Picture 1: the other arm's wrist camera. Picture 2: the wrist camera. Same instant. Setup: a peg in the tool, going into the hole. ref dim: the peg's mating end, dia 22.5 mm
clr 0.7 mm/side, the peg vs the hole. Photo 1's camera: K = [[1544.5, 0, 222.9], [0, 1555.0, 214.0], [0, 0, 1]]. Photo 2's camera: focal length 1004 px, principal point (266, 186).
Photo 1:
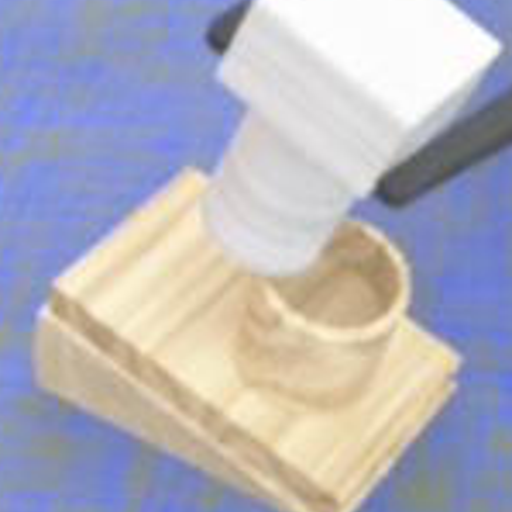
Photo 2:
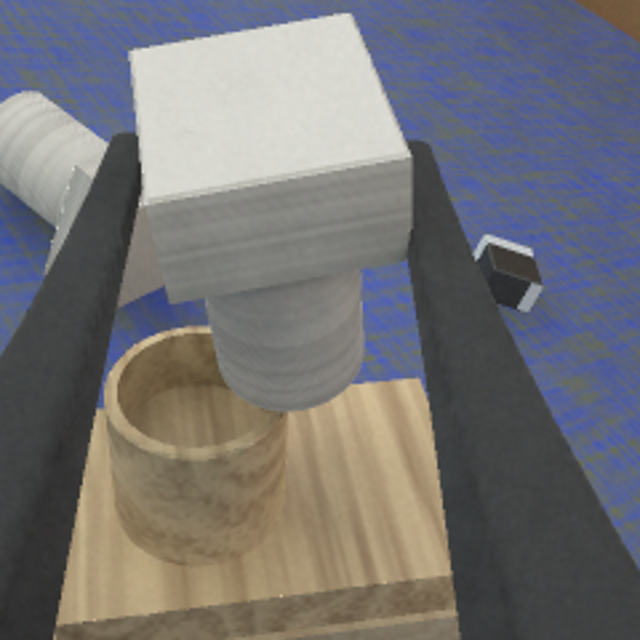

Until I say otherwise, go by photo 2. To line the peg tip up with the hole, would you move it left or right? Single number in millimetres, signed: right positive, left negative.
-14.1
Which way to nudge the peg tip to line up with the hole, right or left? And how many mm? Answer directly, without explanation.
14.1 mm left
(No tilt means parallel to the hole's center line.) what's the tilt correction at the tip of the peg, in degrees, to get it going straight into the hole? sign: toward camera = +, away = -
+9°
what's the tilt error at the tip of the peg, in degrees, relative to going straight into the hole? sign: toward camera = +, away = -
-9°
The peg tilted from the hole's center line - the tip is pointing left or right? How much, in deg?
7 degrees right
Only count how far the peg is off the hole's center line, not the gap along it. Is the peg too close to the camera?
No.
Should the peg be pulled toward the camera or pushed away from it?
pulled
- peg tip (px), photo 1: (260, 222)
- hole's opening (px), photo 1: (333, 272)
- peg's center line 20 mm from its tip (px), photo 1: (306, 147)
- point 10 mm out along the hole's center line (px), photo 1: (346, 236)
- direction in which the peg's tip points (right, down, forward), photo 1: [-0.37, 0.62, 0.69]
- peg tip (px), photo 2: (290, 349)
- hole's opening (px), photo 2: (197, 386)
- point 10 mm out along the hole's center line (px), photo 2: (195, 336)
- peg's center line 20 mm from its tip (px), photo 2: (279, 260)
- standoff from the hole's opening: 3.1 mm
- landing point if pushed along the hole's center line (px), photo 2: (289, 364)
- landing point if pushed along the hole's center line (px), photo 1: (256, 234)
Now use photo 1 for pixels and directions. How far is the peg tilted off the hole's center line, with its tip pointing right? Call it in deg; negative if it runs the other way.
-10
